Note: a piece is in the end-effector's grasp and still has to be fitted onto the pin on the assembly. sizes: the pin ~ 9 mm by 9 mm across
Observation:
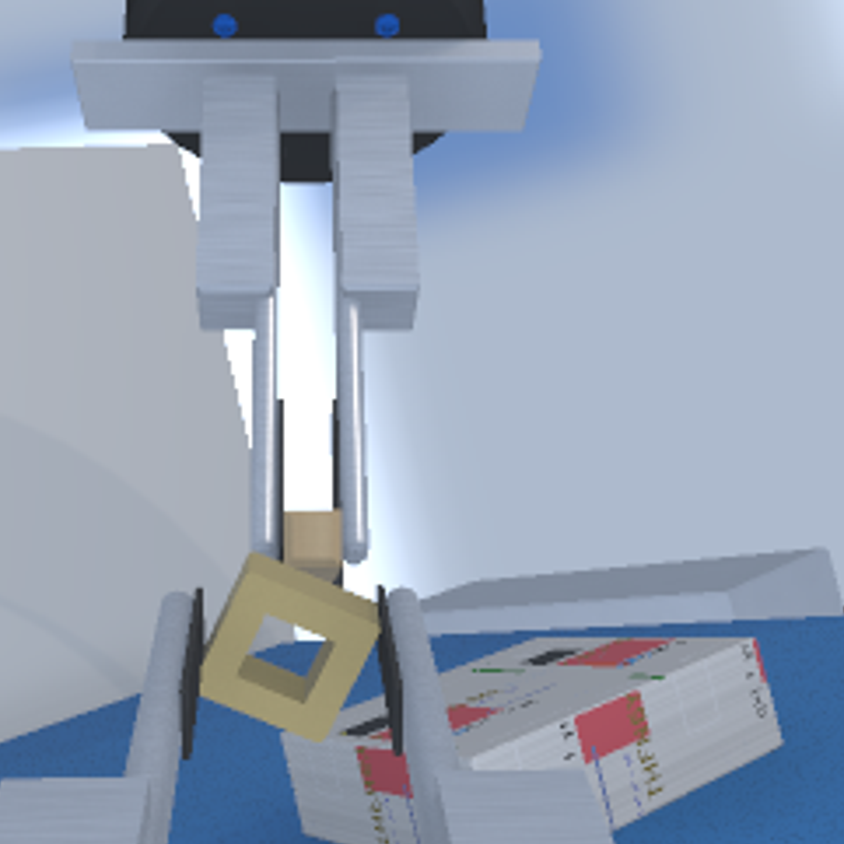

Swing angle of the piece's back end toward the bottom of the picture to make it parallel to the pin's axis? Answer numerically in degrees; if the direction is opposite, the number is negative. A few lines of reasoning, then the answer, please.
Leading end at [287, 634]
10 mm back along its center line: [285, 668]
If it were straight, that would be at [286, 633]
The difference has a component of 34.9 px toward the bottom of the picture
At about 7.46 px/mm, that's 34.9 / 7.46 = 4.7 mm
Its back end leans asin(4.7 / 10) = 28° that way, so its leading end points toward the top of the picture
Answer: -28

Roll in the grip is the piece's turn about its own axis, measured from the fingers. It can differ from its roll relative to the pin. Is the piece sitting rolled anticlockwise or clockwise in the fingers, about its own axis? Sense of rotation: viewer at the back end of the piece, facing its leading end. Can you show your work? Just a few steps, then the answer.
Across its leading end, its midline runs from [222, 608] to [350, 660]
Square in the fingers, that would run from [217, 634] to [357, 634]
So it's rolled about 25° clockwise
Answer: clockwise

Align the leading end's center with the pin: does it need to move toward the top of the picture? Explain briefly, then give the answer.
Leading end at [287, 634], pin at [312, 537]
Gap along the axis ≈ 6.3 mm
Pushed straight on, it lands at [287, 635]
Its miss has a component of 97.8 px toward the bottom of the picture
Scale that way ≈ 6.69 px/mm
Offset = 97.8 / 6.69 = 14.6 mm
Answer: yes

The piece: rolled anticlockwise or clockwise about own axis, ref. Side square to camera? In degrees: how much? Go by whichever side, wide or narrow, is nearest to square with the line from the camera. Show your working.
Across its leading end, its midline runs from [222, 608] to [350, 660]
Square to the camera, that would run from [217, 630] to [357, 639]
So it's rolled about 21° clockwise
Answer: clockwise, 21°

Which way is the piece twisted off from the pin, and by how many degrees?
Clockwise, 24°

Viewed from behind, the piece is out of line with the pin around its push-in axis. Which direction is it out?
Clockwise
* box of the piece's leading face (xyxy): [195, 548, 380, 717]
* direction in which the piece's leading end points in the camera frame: [0.02, -0.29, 0.96]
